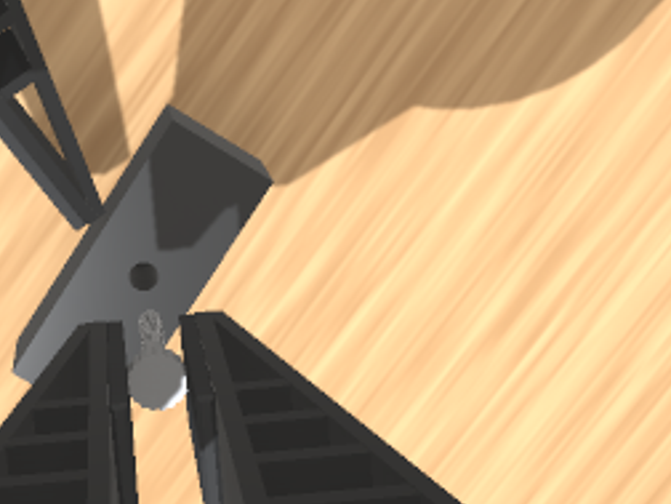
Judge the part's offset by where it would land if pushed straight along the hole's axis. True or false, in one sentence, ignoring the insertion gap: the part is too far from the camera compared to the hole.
False, it is not too far from the camera.
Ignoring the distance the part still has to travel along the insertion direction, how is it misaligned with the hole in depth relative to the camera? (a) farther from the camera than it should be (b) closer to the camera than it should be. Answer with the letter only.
b
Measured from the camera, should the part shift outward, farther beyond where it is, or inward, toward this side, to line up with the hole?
Outward
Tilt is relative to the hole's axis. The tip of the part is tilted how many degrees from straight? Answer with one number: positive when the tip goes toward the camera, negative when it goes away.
+3°
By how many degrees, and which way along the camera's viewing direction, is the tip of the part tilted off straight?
3° toward the camera
